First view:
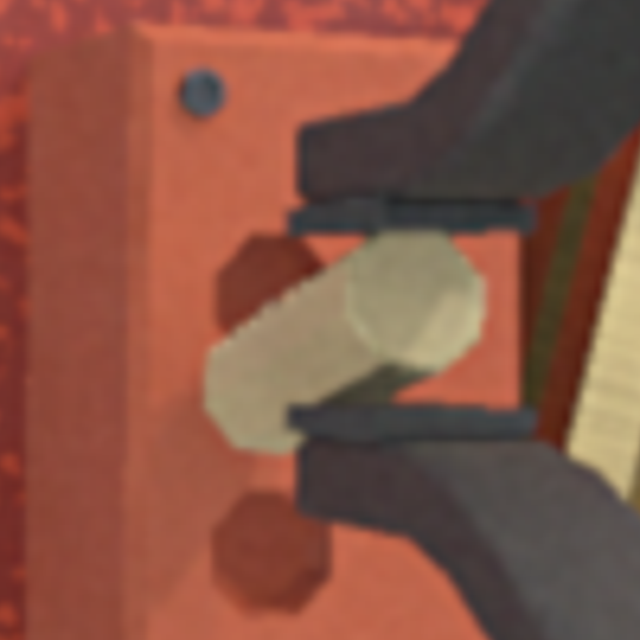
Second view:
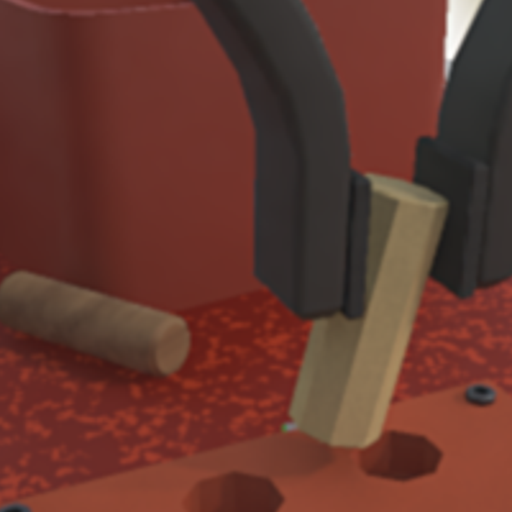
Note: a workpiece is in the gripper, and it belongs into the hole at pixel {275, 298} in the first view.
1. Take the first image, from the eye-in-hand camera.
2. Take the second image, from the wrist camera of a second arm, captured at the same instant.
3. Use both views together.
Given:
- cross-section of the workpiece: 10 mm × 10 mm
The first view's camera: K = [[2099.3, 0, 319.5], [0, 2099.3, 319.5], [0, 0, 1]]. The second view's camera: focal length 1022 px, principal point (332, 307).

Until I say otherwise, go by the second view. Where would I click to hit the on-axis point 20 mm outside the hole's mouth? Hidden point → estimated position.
(402, 303)
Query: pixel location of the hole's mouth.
(396, 454)
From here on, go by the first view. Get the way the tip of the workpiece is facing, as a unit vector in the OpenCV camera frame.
[-0.38, 0.25, 0.89]
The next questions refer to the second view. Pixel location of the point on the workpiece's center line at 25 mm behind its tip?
(390, 226)
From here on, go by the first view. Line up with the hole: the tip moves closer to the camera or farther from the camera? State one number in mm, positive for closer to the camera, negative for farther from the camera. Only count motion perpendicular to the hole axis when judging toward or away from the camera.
-1.9
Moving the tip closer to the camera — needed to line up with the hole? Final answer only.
no
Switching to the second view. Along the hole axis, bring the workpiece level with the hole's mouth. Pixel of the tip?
(332, 458)
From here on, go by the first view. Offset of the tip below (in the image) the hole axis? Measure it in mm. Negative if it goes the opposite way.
7.5
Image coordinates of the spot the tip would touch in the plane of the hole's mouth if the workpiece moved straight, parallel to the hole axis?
(244, 387)
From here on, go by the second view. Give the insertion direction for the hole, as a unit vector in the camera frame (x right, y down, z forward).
[-0.01, 0.91, 0.42]
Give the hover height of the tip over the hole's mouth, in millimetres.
4.2 mm
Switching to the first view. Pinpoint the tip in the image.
(263, 390)
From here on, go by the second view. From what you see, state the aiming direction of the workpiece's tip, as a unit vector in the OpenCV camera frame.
[-0.25, 0.92, 0.29]
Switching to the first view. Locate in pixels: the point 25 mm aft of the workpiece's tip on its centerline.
(390, 312)
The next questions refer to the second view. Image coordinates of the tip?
(333, 428)
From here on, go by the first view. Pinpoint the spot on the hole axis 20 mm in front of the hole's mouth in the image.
(376, 304)
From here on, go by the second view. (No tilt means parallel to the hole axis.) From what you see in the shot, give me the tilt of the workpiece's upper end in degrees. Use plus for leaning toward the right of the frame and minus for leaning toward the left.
14°
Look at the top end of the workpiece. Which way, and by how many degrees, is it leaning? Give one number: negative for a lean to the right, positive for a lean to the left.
-14°
